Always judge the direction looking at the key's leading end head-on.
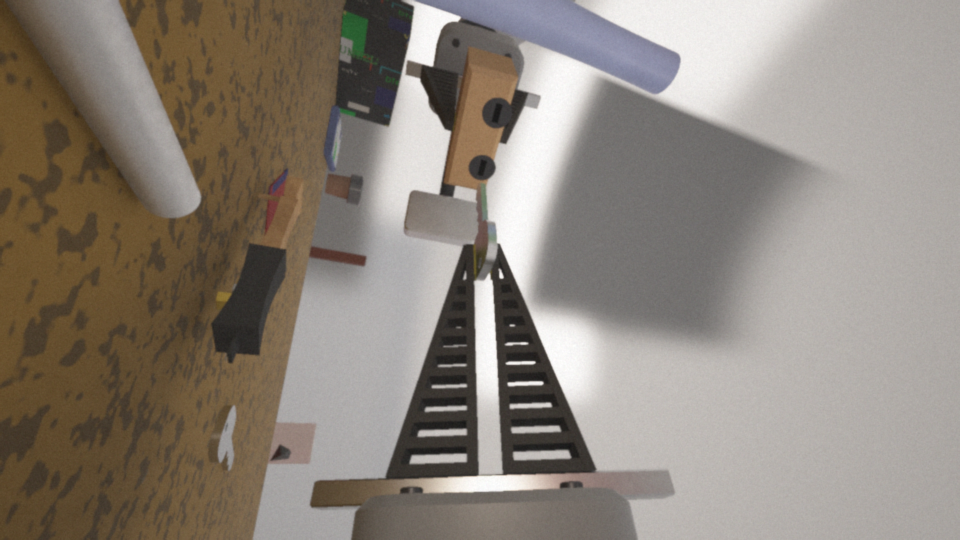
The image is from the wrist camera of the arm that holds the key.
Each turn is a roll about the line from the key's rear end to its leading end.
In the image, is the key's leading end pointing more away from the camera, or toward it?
away

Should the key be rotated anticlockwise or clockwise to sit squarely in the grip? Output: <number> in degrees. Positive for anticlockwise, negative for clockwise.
-19.0
